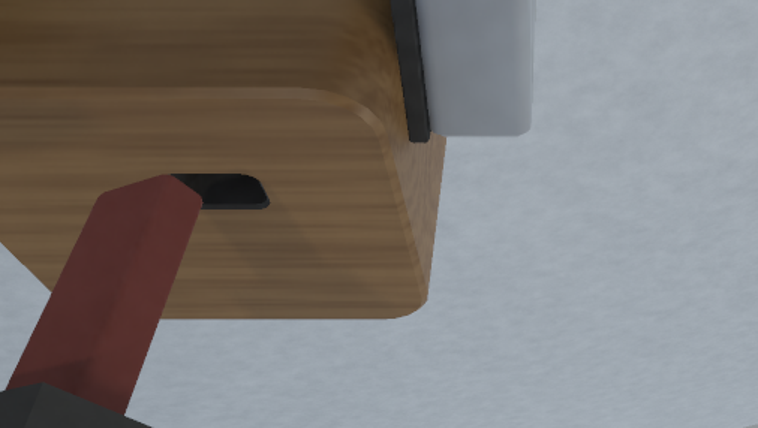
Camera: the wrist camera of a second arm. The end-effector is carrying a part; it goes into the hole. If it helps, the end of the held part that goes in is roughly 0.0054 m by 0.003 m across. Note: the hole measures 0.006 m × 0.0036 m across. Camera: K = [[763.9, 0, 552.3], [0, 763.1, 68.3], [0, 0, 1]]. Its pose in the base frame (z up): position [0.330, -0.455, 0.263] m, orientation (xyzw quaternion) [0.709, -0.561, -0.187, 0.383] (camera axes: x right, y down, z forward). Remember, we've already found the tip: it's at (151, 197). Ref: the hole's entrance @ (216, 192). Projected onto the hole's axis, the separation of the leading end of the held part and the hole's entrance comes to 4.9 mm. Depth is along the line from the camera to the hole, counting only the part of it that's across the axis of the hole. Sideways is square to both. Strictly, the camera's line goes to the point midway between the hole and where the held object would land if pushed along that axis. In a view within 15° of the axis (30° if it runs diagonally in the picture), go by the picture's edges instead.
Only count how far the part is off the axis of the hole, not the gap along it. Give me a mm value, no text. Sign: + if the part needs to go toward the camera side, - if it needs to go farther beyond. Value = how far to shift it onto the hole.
-5.9
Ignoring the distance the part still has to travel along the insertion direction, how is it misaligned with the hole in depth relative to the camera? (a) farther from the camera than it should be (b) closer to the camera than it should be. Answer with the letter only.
b
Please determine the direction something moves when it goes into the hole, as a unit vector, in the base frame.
[0.00, -0.17, -0.99]
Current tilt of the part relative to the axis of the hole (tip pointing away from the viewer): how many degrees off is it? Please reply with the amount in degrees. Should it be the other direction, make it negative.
0
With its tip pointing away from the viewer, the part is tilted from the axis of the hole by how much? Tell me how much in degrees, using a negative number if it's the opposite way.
0
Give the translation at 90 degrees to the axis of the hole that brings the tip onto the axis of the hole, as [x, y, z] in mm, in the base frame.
[-6.4, -1.9, 0.3]
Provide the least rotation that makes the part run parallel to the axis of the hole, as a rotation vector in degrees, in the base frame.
[0, 0, 0]
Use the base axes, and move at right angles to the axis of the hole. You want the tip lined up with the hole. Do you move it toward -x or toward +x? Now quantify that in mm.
-x, 6.4 mm
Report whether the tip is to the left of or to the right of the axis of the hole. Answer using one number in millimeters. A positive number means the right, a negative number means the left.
-3.3
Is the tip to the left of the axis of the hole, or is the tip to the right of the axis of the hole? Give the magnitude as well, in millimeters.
Left, 3.3 mm
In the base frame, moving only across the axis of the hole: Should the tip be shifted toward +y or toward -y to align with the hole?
-y
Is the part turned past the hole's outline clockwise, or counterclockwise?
counterclockwise
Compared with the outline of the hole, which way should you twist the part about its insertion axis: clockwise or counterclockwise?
Twist it clockwise.
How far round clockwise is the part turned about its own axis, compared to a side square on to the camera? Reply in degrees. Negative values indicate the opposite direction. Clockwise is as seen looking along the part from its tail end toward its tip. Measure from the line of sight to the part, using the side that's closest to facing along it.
34
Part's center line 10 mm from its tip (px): (74, 378)
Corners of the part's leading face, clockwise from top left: (94, 194), (169, 171), (208, 199), (136, 220)
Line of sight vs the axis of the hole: 59 degrees
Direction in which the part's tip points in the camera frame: [0.00, -0.73, 0.68]
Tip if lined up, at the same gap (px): (192, 258)
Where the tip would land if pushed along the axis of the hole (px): (181, 128)
